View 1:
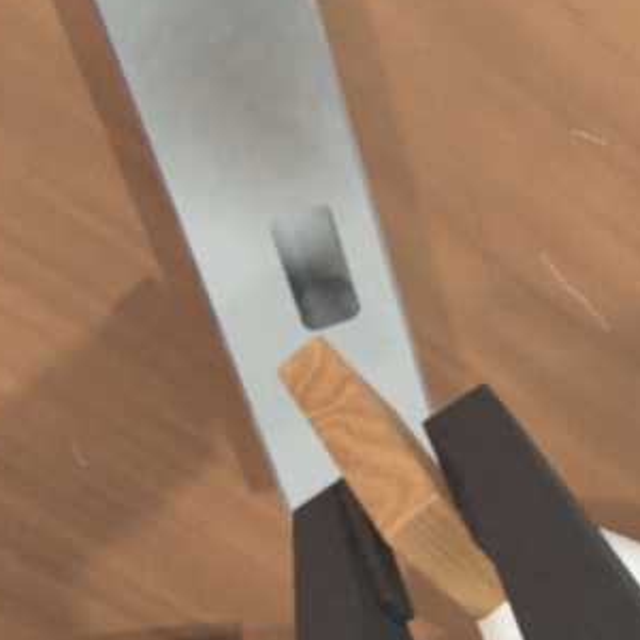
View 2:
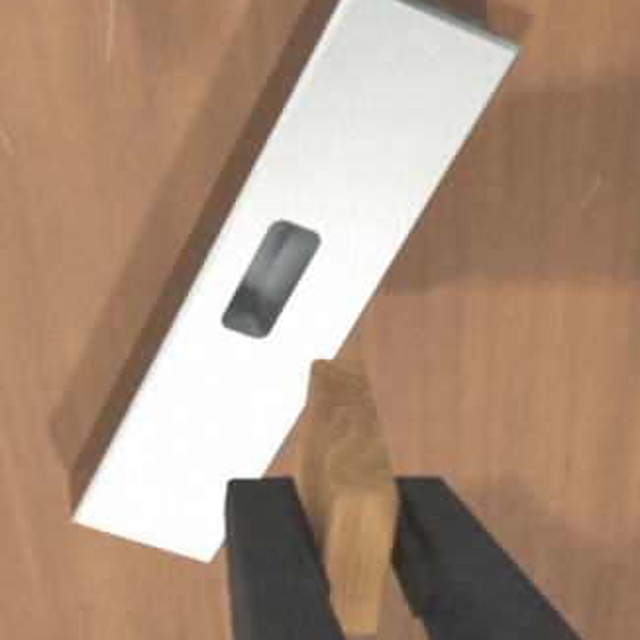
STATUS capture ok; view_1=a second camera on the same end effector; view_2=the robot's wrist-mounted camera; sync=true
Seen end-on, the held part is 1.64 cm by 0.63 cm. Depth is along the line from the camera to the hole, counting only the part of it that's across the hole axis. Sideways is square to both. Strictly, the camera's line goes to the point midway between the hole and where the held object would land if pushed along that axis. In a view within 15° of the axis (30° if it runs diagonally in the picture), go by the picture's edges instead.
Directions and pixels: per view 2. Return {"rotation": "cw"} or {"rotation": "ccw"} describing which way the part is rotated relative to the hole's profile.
{"rotation": "ccw"}
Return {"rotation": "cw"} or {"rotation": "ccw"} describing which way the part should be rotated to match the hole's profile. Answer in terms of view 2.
{"rotation": "cw"}
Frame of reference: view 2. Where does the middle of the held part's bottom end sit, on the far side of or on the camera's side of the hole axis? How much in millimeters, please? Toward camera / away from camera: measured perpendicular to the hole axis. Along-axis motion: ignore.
3 mm to the far side
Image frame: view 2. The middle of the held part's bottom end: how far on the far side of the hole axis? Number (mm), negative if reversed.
3
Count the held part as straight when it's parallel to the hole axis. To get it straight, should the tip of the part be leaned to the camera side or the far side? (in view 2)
Lean it 8° to the camera side.
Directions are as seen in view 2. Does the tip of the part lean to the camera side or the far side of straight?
It leans to the far side, by 8°.
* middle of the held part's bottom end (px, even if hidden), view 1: (337, 393)
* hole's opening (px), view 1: (316, 269)
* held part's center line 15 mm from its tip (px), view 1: (394, 471)
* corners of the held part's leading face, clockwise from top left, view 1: (277, 369), (316, 334), (396, 416), (358, 447)
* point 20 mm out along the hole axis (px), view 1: (347, 353)
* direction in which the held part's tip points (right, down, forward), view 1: [-0.21, -0.48, 0.85]
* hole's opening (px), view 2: (269, 281)
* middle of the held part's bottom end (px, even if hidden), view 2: (328, 419)
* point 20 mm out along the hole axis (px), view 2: (301, 354)
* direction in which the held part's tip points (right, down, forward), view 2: [0.12, -0.45, 0.89]
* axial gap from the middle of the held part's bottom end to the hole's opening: 30 mm
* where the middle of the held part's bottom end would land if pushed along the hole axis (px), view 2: (278, 301)
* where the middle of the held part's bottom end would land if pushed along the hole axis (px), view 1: (292, 261)
